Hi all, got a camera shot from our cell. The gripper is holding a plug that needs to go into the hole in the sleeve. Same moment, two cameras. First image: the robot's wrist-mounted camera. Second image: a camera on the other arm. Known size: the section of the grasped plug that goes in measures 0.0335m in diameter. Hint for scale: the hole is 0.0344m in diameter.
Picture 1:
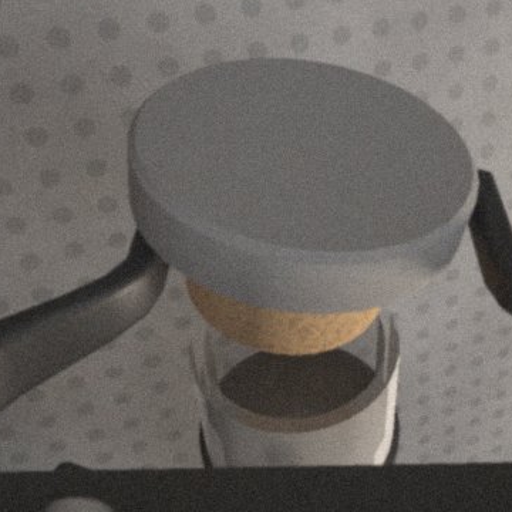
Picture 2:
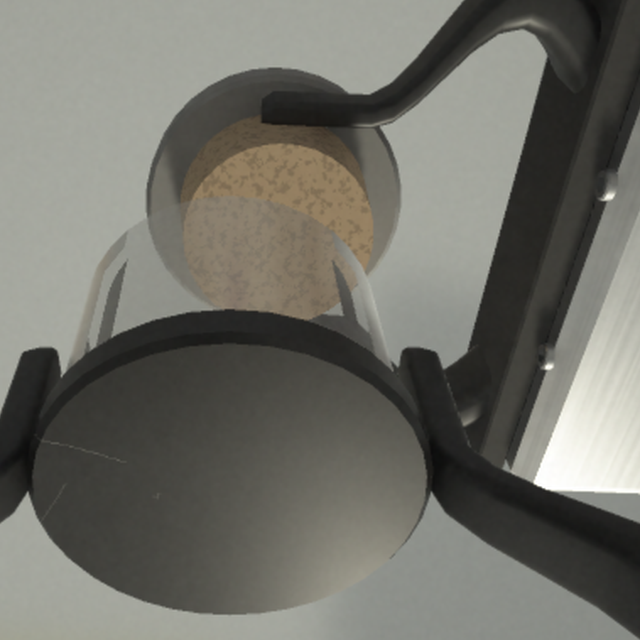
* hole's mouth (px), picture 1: (294,338)
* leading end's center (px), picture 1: (286,273)
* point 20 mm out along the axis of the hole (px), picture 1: (290,261)
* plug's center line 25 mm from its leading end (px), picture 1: (307,142)
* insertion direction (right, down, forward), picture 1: [0.01, 0.81, 0.58]
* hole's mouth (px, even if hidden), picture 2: (229,328)
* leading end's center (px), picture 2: (278,239)
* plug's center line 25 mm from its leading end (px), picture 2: (271,195)
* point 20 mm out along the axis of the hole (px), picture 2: (229,254)
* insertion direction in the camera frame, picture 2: [0.00, 0.60, -0.80]
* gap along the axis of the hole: 24.9 mm
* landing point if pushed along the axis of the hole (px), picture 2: (287,328)
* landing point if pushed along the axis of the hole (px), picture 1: (292,373)

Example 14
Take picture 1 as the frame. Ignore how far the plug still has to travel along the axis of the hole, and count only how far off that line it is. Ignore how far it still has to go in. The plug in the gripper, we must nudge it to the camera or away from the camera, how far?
Away from the camera, 7.9 mm.

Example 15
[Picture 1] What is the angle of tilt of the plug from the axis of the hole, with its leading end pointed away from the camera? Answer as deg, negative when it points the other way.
1

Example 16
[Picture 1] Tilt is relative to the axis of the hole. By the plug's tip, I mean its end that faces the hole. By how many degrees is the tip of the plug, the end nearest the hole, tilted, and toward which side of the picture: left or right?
9° to the left

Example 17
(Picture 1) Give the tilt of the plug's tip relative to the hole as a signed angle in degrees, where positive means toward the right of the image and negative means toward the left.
-9°
